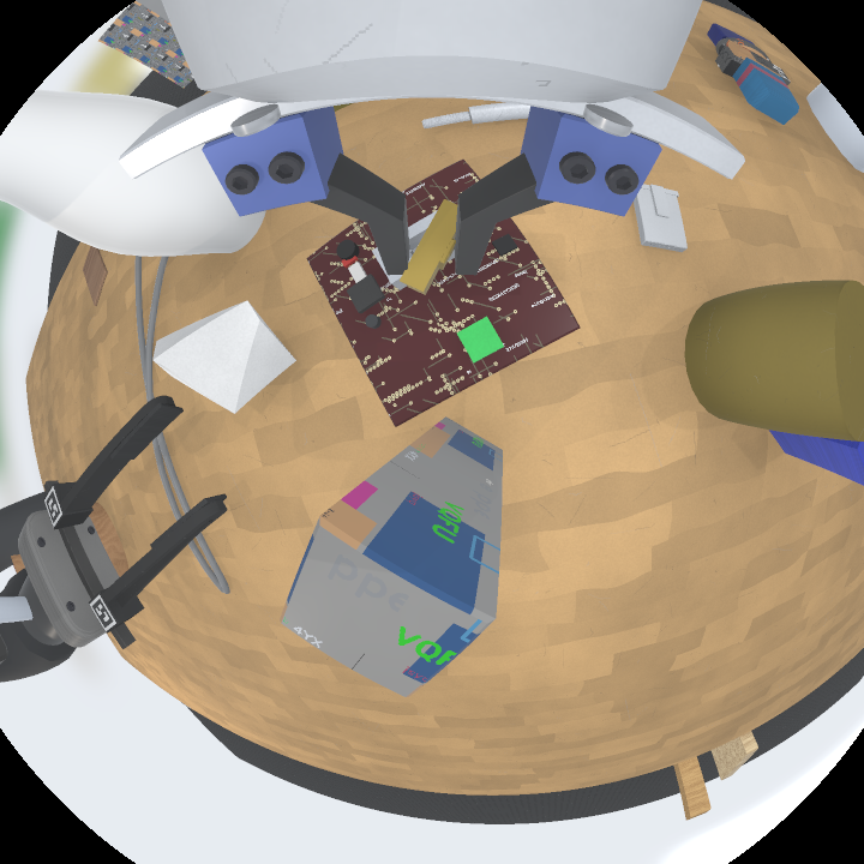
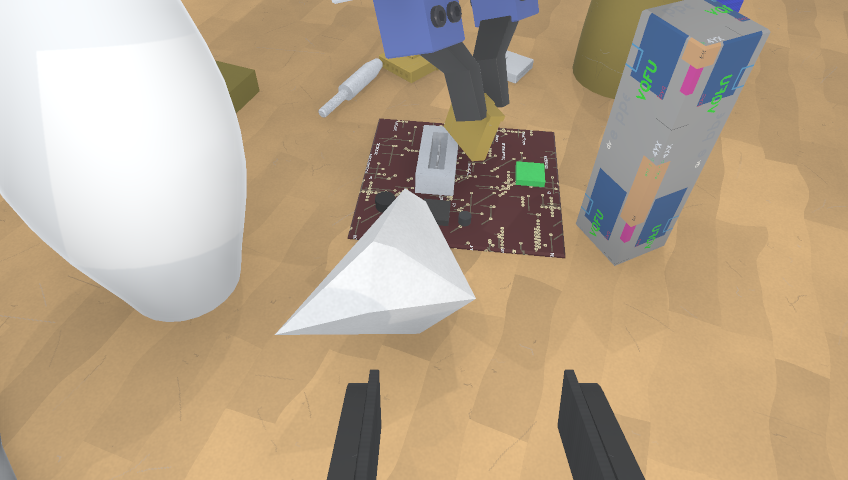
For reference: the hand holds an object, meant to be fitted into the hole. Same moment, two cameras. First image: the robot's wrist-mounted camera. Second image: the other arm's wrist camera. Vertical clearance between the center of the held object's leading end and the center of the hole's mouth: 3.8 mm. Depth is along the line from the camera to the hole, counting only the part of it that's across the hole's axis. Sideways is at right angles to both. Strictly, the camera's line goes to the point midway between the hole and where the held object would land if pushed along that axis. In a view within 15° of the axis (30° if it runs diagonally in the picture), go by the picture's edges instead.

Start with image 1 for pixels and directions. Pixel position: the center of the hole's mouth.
[422, 241]
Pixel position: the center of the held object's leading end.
[433, 259]
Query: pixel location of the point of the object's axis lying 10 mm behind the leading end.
[433, 251]
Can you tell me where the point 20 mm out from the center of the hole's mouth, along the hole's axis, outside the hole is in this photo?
[402, 212]
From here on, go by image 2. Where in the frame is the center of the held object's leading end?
[463, 143]
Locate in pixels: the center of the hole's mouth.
[438, 150]
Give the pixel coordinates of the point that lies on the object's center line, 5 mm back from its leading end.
[467, 131]
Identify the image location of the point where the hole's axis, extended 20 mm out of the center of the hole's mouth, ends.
[440, 103]
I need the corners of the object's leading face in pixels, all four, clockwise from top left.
[443, 127], [455, 126], [484, 160], [471, 162]
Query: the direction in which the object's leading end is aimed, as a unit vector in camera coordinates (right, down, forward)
[-0.26, 0.71, 0.65]
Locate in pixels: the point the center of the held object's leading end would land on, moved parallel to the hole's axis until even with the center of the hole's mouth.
[462, 152]
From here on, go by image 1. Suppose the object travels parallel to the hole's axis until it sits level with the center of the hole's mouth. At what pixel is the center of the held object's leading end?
[436, 263]
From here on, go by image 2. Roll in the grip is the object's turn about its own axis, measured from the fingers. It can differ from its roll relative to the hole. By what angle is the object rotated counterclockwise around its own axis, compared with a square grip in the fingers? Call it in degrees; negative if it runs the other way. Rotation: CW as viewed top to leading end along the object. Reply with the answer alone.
-26.7
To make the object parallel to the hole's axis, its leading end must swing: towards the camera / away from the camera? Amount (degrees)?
5.9° away
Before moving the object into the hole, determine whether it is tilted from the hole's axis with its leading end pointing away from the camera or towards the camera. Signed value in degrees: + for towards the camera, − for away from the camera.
5.9
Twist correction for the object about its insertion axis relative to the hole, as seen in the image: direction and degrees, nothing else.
clockwise 33.0°
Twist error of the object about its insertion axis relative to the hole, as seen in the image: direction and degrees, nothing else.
counterclockwise 33.0°
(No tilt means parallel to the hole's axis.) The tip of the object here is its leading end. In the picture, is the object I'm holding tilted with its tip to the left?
Yes
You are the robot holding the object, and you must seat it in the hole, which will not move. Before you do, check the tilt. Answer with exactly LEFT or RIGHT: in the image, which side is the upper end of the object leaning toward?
RIGHT
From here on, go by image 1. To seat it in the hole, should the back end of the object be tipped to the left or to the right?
left
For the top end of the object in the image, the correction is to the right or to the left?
left
